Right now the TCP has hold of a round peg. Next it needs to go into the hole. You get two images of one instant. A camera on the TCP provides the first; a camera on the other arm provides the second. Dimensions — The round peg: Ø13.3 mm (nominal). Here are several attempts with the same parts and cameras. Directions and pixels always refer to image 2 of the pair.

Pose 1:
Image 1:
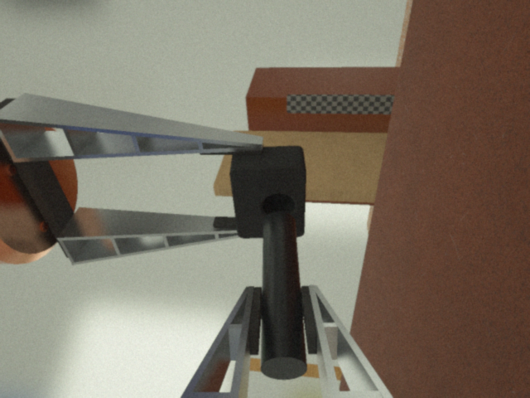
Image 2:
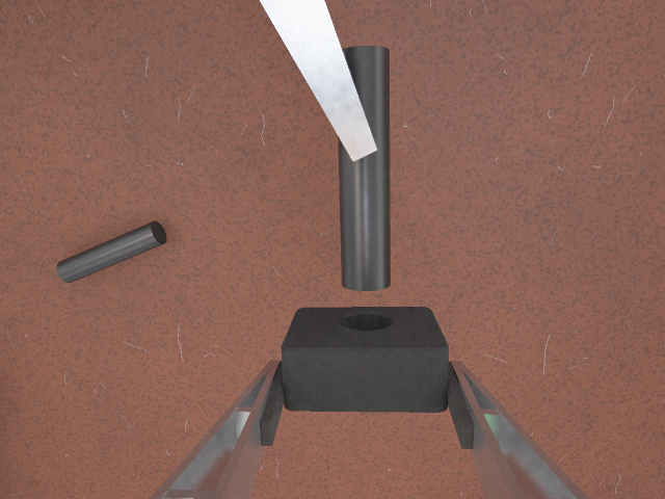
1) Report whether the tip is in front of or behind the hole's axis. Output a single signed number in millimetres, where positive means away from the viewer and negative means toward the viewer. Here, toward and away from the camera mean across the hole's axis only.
0.0
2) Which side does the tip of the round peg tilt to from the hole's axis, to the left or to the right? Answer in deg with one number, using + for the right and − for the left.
0
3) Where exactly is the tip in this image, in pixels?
[366, 284]
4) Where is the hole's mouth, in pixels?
[366, 319]

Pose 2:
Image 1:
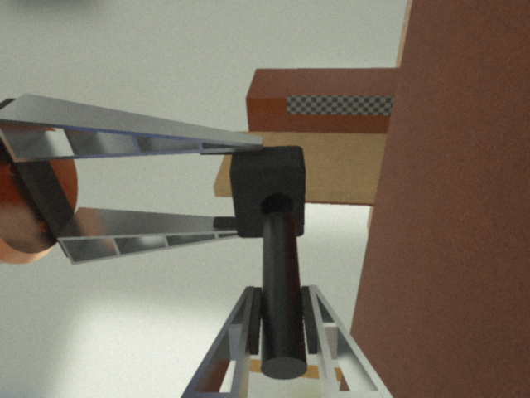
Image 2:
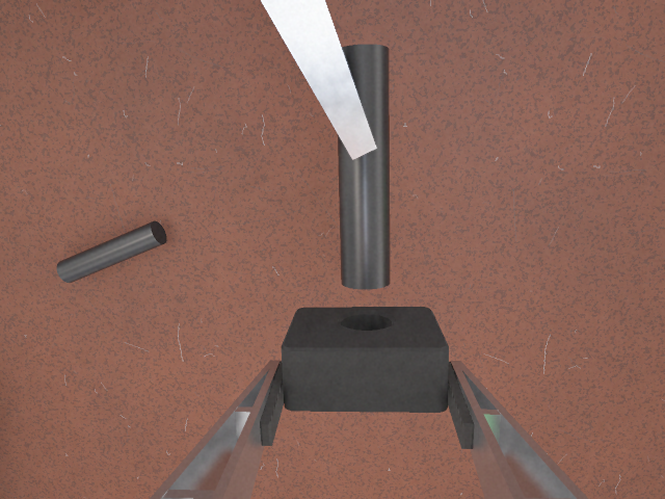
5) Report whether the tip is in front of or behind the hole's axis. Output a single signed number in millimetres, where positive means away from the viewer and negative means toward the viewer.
+0.2
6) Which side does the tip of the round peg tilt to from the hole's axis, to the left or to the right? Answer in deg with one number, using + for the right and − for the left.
0
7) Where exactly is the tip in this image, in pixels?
[365, 282]
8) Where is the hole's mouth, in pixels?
[366, 319]

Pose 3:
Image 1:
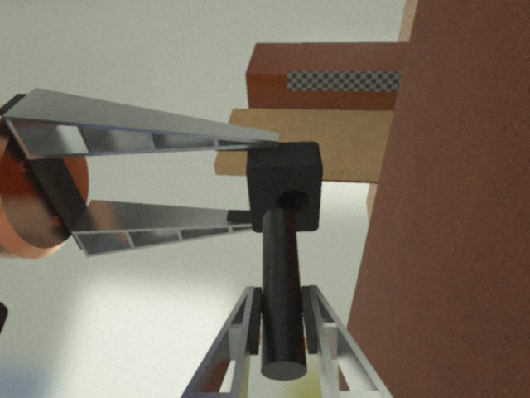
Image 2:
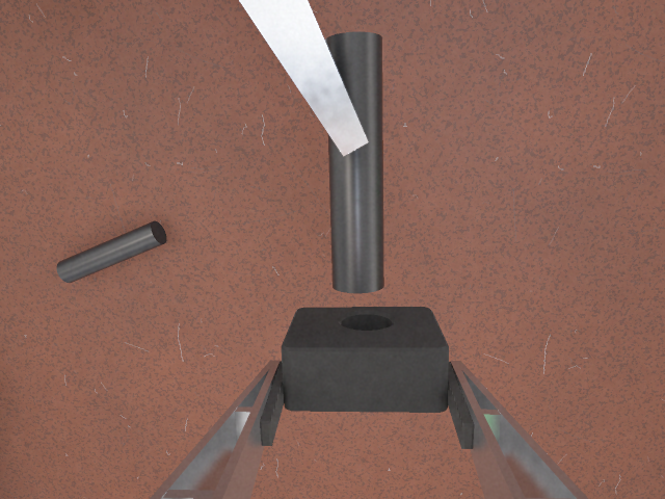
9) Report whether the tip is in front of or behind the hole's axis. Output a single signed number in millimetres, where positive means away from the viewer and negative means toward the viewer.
-6.7
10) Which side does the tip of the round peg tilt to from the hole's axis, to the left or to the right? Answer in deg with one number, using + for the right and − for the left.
0
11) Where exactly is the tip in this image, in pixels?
[358, 285]
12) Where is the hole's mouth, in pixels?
[366, 319]

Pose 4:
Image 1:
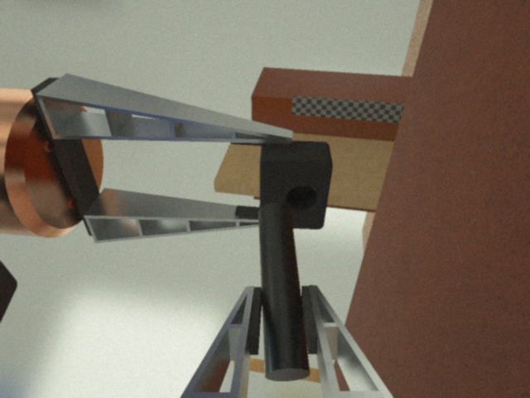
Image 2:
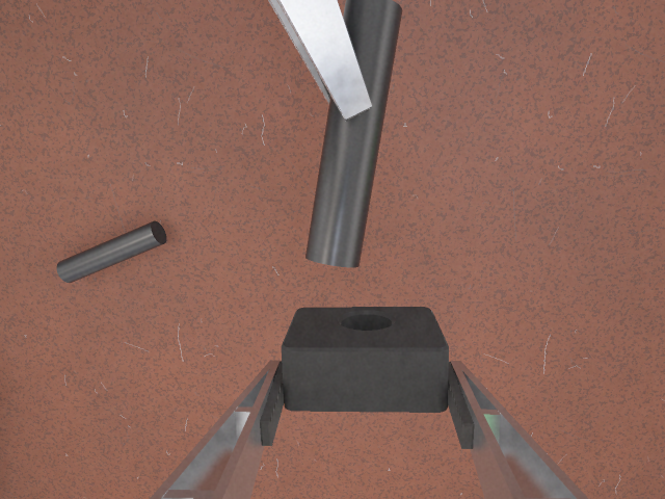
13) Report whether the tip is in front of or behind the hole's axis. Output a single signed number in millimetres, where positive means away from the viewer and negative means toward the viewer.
-12.0
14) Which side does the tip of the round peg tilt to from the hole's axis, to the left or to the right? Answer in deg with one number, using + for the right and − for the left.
-11
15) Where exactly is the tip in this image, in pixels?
[332, 261]
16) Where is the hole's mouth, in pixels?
[366, 319]
